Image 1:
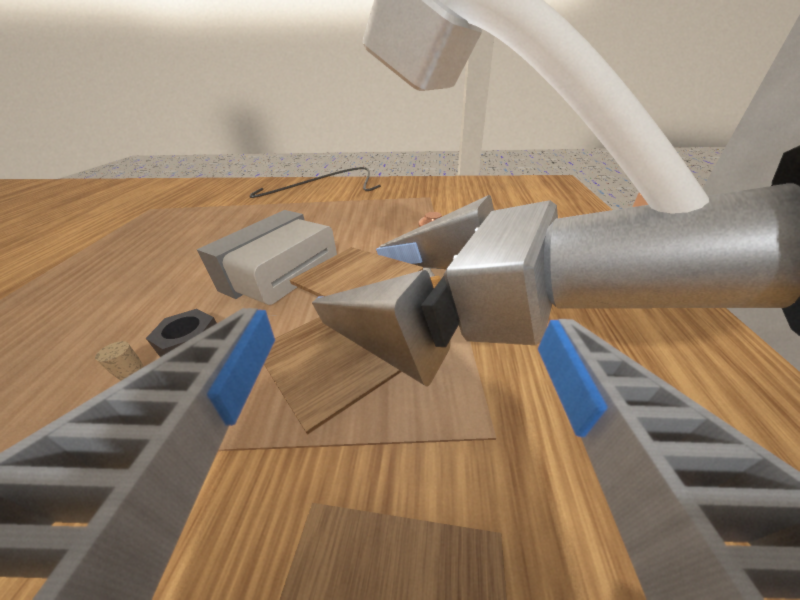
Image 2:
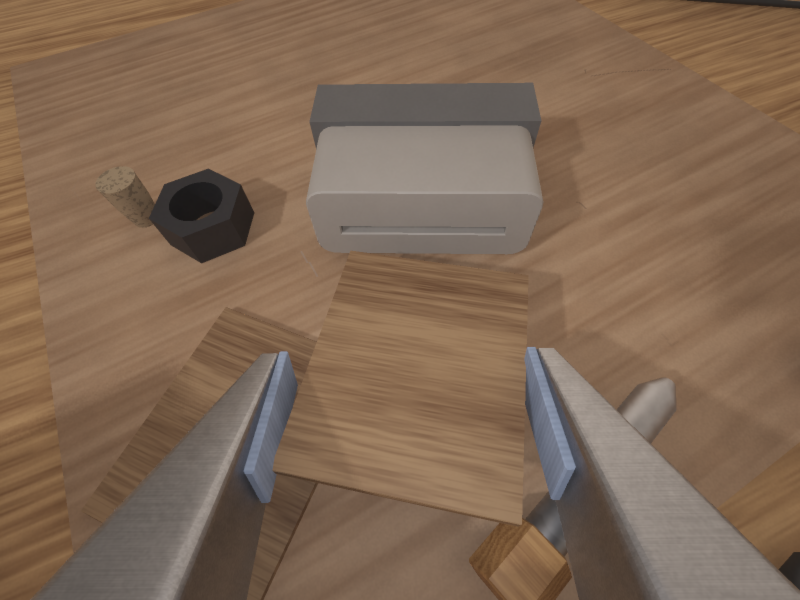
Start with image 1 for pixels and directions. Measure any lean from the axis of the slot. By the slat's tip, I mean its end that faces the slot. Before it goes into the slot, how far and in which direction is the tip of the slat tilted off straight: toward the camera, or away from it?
11° away from the camera
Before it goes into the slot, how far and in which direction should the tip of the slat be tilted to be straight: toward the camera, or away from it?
11° toward the camera
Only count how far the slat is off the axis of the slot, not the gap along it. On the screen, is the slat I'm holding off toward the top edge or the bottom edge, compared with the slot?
top
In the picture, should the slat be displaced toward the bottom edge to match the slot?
Yes
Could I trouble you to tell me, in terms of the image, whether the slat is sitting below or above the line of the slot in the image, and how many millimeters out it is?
Above, 6.2 mm
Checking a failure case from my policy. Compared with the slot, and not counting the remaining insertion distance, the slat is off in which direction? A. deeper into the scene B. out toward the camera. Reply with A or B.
A
